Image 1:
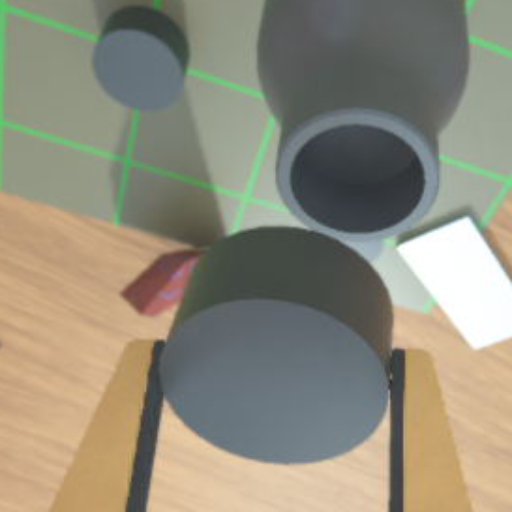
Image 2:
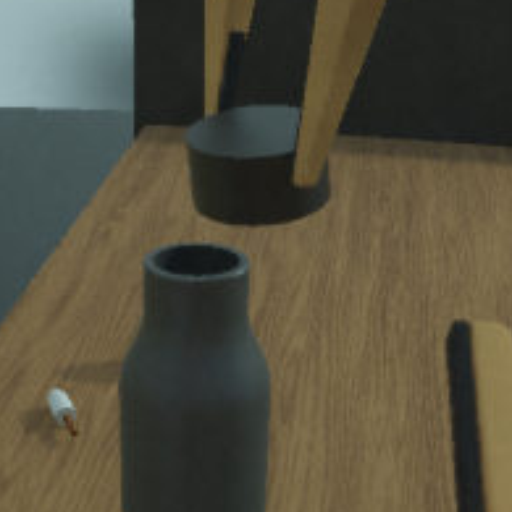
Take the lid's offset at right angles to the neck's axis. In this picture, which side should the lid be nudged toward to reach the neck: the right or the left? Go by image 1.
It should be nudged toward the right.
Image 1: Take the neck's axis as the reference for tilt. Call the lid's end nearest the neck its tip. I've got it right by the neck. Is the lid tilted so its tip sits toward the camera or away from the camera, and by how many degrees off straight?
Tip away from the camera, 8.0°
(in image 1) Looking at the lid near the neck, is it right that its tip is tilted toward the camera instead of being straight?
No
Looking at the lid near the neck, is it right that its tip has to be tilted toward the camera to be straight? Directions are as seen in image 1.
Yes
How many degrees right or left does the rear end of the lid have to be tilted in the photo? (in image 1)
3.1° right.
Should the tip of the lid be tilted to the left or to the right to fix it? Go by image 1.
The tip should be tilted to the left.
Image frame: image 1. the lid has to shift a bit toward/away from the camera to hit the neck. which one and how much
toward, 13 mm
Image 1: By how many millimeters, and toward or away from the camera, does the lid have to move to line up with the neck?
13 mm toward the camera.
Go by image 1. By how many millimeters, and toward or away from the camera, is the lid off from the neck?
13 mm away from the camera.
